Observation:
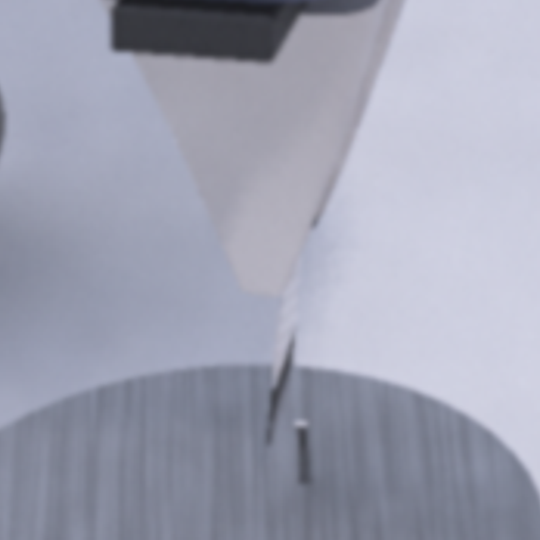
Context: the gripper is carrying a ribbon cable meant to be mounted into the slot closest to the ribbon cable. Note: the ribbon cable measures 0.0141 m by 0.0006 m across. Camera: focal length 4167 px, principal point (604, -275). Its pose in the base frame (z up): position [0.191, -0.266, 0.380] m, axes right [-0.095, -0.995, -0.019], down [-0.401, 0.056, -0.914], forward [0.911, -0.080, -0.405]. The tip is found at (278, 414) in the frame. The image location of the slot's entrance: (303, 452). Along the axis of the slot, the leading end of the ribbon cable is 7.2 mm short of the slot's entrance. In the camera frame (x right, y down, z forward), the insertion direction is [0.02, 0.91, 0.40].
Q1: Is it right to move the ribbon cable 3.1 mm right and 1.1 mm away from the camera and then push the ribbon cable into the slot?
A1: No. Tilt the ribbon cable's top 7 deg left and 5 deg away from the camera, pivoting on its tip. Turn it 13 deg counterclockwise, as seen from its top. Then make that move, and guide it straight in.
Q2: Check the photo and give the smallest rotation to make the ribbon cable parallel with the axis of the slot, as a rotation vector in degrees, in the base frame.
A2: [-7, 5, 0]
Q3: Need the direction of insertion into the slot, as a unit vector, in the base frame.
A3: [0.00, 0.00, -1.00]
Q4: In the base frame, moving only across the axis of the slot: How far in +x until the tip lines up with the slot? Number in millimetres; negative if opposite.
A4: 1.1
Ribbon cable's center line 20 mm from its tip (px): (288, 298)
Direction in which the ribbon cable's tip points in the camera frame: [-0.11, 0.87, 0.47]
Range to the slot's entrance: 59.4 cm
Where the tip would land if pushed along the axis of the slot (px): (281, 458)
